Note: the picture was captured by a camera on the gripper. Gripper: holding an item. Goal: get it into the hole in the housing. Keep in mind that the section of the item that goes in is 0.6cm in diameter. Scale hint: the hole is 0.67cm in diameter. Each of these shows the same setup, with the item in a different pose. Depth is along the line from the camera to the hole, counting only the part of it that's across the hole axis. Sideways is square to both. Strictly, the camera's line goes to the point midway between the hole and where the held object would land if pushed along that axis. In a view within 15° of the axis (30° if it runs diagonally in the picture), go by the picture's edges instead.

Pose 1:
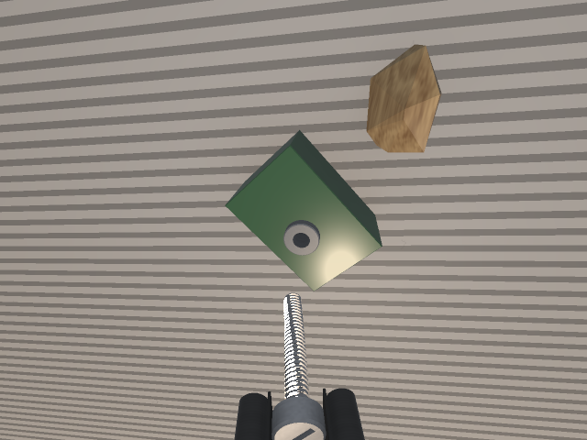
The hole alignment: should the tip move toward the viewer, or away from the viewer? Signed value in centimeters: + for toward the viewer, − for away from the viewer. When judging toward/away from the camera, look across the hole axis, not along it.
+0.92
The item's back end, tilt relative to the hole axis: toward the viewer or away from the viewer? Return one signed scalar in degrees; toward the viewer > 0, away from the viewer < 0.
+3
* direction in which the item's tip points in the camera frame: [-0.03, -0.42, 0.91]

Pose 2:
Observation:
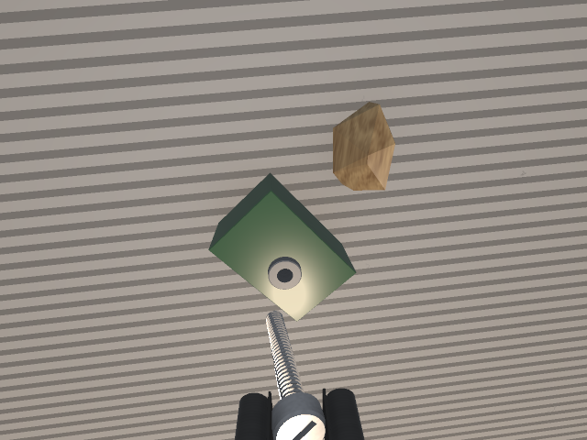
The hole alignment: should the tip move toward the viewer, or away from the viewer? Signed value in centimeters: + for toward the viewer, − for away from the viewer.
+0.01
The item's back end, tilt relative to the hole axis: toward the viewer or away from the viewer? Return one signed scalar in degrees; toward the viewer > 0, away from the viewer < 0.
+7
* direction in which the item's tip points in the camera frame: [-0.18, -0.25, 0.95]

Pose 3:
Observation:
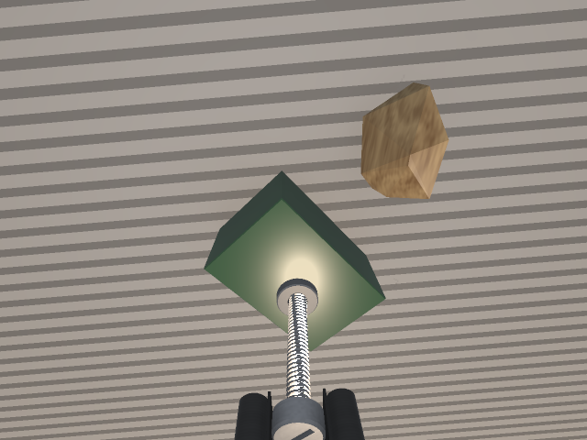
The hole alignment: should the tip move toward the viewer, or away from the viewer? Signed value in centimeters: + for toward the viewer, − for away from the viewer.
-0.13
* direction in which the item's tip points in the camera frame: [0.01, -0.42, 0.91]

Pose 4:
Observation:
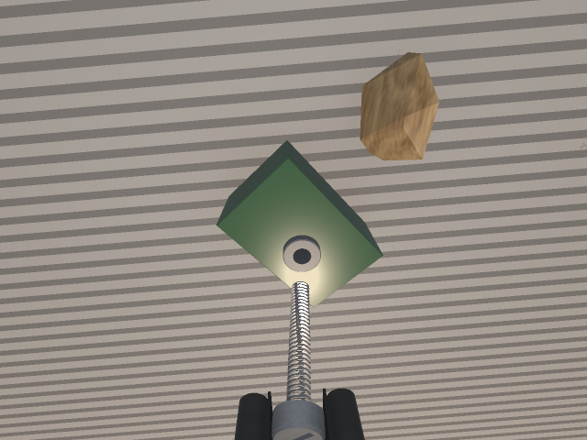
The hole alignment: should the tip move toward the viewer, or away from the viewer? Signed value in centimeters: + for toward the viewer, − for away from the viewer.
+0.23
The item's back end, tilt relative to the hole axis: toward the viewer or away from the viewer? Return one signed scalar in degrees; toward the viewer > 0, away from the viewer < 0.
-7
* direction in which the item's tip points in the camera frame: [0.03, -0.54, 0.84]

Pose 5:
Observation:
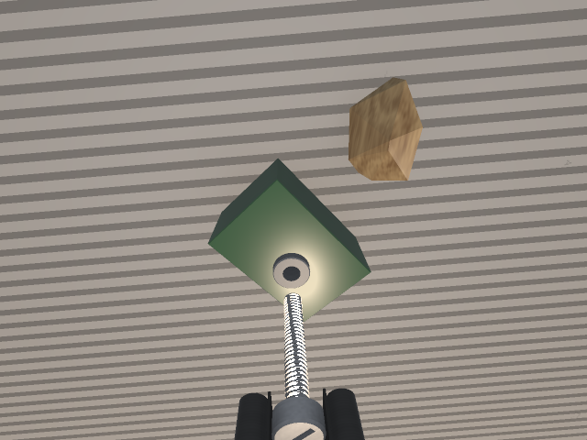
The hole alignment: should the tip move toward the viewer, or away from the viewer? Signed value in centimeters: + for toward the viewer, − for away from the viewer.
0.00
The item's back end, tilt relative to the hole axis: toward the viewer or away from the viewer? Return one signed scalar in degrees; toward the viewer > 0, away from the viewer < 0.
0
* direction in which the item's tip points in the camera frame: [-0.03, -0.42, 0.91]

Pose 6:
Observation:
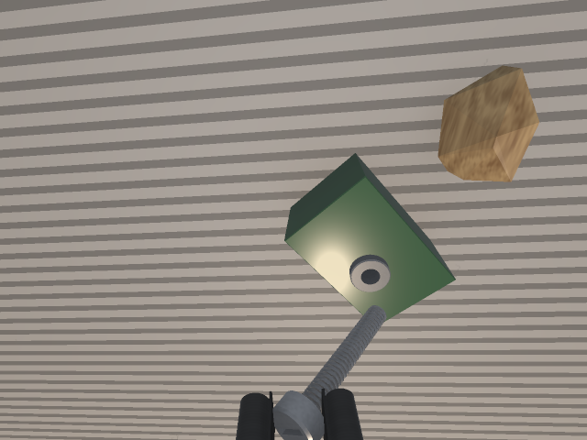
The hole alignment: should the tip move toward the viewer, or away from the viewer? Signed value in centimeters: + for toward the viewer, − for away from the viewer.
+0.18
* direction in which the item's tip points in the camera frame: [0.60, -0.35, 0.71]

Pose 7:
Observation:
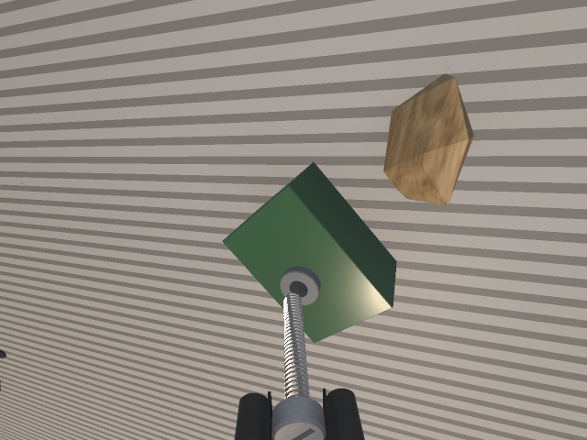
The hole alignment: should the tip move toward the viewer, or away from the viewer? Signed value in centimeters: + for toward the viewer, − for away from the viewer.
+0.12
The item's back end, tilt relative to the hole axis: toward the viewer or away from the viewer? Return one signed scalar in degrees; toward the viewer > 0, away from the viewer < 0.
+8
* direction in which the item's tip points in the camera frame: [-0.03, -0.42, 0.91]
